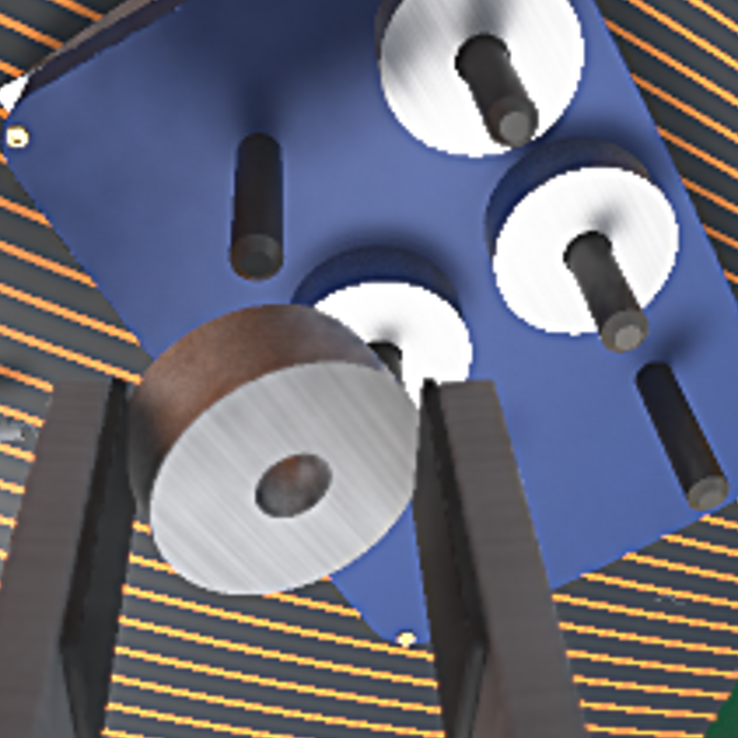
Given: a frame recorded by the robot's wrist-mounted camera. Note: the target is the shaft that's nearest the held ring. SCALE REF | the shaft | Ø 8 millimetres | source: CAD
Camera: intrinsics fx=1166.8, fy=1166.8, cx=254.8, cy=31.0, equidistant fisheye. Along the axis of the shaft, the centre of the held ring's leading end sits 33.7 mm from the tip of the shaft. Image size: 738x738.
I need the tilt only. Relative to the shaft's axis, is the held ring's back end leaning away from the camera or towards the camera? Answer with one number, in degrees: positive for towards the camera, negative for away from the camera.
1
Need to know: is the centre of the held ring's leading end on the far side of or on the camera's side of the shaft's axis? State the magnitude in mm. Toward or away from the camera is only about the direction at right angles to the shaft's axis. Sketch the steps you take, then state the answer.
Leading end at (252, 421), shaft at (256, 264)
Gap along the axis ≈ 33.7 mm
Pushed straight on, it lands at (255, 279)
Its miss has a component of 15.2 px away from the camera
Scale that way ≈ 5.95 px/mm
Offset = 15.2 / 5.95 = 2.6 mm
Answer: Far side, 2.6 mm
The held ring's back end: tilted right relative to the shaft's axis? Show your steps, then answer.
Leading end at (252, 421)
10 mm back along its center line: (283, 470)
If it were straight, that would be at (250, 474)
The difference has a component of 32.2 px right
At about 8.9 px/mm, that's 32.2 / 8.9 = 3.6 mm
Its back end leans asin(3.6 / 10) = 21° that way, so its leading end points left
Answer: Yes
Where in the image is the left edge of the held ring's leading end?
(118, 446)
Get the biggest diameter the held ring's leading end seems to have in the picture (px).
273 px
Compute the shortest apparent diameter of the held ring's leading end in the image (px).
204 px
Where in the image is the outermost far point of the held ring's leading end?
(250, 522)
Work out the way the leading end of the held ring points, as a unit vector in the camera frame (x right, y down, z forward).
[-0.35, -0.29, 0.89]
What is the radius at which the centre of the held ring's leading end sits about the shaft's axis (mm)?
2.6 mm
